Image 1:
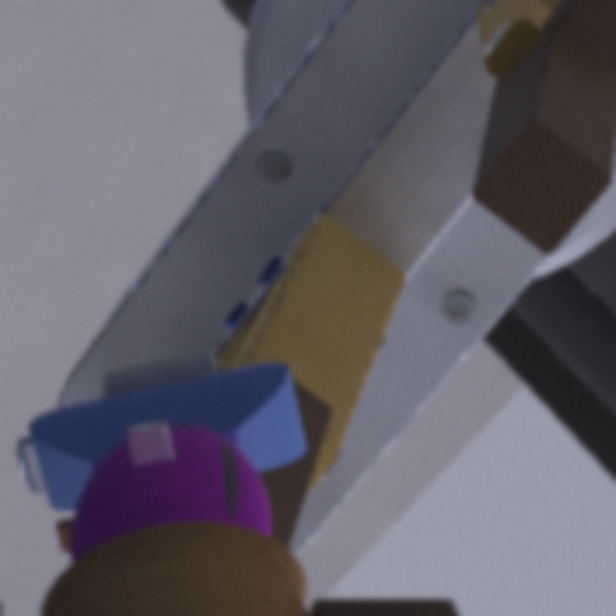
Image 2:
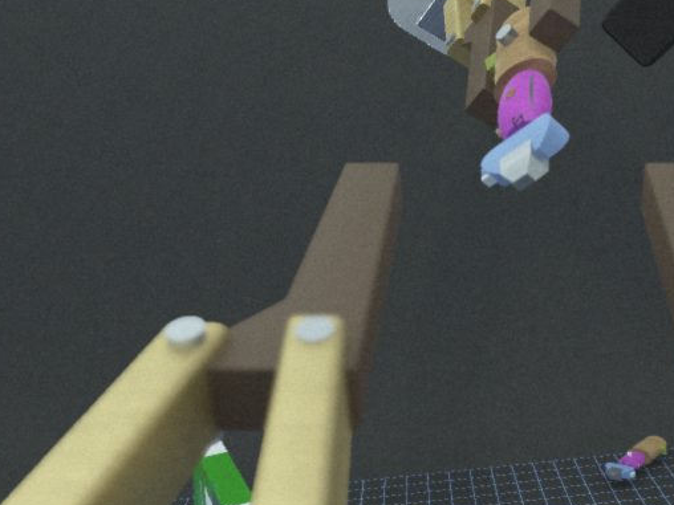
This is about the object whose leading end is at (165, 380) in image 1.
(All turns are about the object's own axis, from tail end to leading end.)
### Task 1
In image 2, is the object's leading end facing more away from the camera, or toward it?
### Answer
Toward
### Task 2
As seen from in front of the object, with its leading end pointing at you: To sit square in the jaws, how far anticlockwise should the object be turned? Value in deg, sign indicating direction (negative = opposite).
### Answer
14
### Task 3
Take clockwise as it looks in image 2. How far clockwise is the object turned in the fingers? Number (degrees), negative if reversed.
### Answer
14
